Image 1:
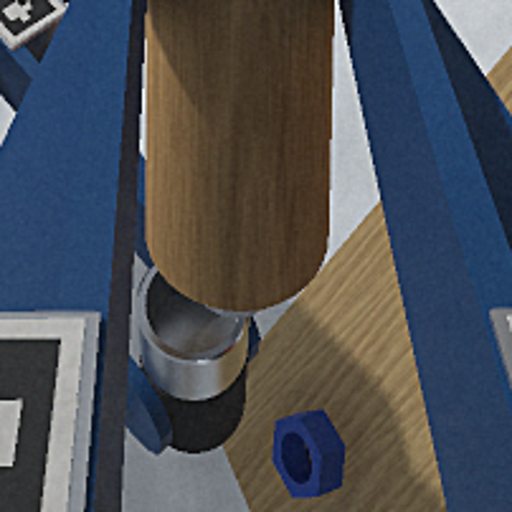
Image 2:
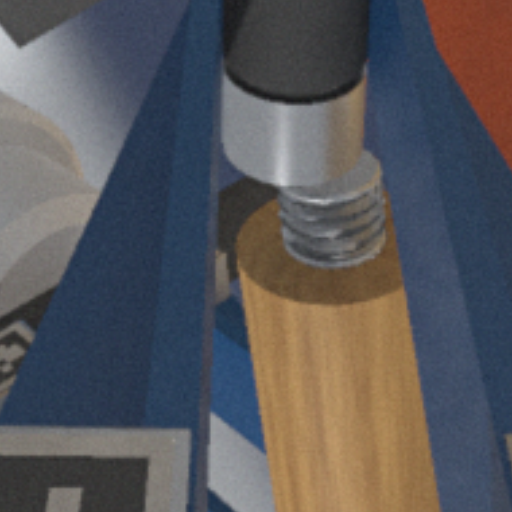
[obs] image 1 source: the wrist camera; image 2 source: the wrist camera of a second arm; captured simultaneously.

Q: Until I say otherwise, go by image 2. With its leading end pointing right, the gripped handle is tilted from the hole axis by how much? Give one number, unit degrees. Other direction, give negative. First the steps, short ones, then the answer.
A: Leading end at x=327, y=167
50 mm back along its center line: x=353, y=452
If it were straight, that would be at x=318, y=423
The difference has a component of 35.8 px right
At about 6.28 px/mm, that's 35.8 / 6.28 = 5.7 mm
Its back end leans asin(5.7 / 50) = 7° that way, so its leading end points left
Final answer: -7
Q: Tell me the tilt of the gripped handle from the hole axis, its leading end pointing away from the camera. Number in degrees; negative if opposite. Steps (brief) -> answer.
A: Leading end at x=327, y=167
50 mm back along its center line: x=353, y=452
If it were straight, that would be at x=318, y=423
The difference has a component of 29.3 px closer to the camera
At about 5.43 px/mm, that's 29.3 / 5.43 = 5.4 mm
Its back end leans asin(5.4 / 50) = 6° that way, so its leading end points farther from the camera
Final answer: 6
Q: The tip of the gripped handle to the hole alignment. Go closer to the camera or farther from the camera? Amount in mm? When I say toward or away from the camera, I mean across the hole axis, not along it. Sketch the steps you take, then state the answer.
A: Image 2: leading end at x=327, y=167, hole at x=292, y=143
Image 1: leading end at x=235, y=276, hole at x=192, y=302
Let g be the gap along the axis, d the offset away from image 2's camera, and s the offset to the right in image 2
s ≈ 5.2 mm
In image 2 it looks 3.3 mm out along the axis: 0.81 g - 0.59 d + 0.01 s = 3.3
In image 1 it looks 7.3 mm across the axis (right is positive): 0.73 d + 0.69 s = 7.3
Solving: g = 7.7 mm, d = 5.1 mm
Final answer: 5.1 mm closer
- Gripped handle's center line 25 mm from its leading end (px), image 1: x=237, y=167
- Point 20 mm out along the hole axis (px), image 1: x=192, y=237
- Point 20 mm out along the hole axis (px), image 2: x=289, y=257
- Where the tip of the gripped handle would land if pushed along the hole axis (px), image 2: x=329, y=124
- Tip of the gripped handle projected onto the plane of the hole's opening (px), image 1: x=235, y=300
